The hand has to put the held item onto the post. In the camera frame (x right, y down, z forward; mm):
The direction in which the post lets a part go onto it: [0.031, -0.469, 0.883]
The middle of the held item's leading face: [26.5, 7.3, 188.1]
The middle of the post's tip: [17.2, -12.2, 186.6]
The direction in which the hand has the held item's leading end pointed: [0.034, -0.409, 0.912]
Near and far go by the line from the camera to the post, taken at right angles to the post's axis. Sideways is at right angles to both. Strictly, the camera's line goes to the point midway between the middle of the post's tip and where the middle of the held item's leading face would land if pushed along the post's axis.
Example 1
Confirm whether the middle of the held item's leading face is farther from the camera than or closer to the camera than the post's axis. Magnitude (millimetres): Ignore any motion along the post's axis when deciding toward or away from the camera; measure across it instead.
19.4 mm farther
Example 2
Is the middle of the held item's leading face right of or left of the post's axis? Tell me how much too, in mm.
6.0 mm right
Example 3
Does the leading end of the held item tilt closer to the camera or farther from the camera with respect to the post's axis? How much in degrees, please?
4° farther
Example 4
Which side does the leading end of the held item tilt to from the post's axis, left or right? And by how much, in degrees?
1° left
